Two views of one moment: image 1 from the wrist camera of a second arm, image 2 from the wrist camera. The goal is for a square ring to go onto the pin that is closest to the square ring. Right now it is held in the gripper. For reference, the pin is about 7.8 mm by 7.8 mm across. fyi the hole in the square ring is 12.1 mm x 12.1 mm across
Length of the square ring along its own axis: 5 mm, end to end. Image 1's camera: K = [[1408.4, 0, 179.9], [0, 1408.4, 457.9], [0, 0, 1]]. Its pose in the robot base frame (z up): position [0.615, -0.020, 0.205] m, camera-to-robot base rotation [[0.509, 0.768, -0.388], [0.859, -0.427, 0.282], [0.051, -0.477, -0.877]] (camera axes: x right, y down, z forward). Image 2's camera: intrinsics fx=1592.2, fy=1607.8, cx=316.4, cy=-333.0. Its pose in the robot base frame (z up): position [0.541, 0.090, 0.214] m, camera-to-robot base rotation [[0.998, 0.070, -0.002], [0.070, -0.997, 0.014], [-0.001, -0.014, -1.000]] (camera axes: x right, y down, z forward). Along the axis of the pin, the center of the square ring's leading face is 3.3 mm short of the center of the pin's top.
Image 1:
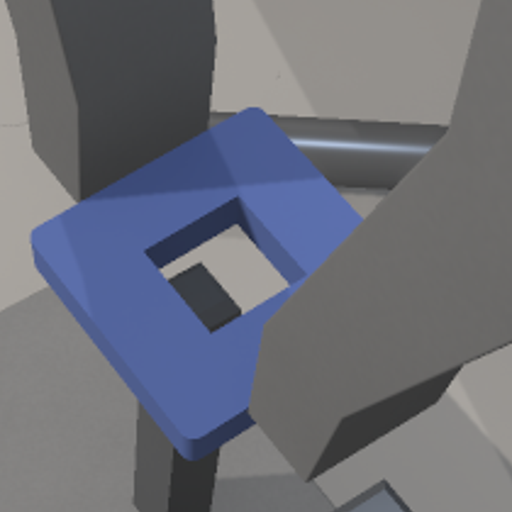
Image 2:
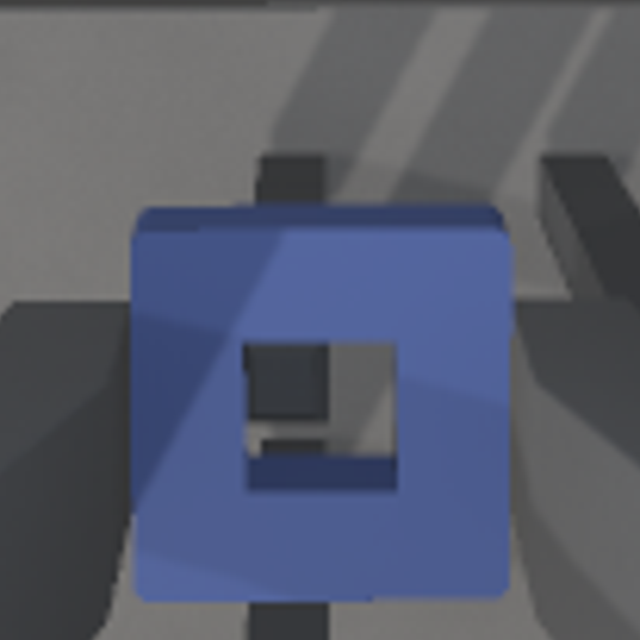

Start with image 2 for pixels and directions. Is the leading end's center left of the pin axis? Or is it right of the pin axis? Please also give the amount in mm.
right, 3 mm
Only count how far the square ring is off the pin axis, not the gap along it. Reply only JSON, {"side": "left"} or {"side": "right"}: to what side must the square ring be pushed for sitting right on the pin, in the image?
{"side": "left"}
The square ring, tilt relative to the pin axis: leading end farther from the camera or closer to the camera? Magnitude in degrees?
closer, 4°
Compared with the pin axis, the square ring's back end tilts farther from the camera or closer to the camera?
farther
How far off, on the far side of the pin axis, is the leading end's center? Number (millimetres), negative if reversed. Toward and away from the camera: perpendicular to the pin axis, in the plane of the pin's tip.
-2
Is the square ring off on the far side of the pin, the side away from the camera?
No
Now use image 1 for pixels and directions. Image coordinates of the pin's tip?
[193, 293]
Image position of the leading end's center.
[223, 289]
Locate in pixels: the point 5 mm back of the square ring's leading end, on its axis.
[225, 263]
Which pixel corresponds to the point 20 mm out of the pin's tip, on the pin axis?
[205, 173]
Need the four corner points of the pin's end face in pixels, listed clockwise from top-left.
[161, 288], [198, 268], [224, 299], [187, 319]
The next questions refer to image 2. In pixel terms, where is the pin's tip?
[282, 385]
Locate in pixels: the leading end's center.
[320, 383]
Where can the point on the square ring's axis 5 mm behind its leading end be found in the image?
[321, 415]
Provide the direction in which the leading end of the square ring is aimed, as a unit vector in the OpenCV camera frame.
[-0.01, -0.06, 1.00]
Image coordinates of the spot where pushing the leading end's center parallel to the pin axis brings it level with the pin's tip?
[320, 366]
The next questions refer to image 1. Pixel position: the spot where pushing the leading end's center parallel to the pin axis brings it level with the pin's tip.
[221, 307]
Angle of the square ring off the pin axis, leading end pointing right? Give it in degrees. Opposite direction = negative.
+3
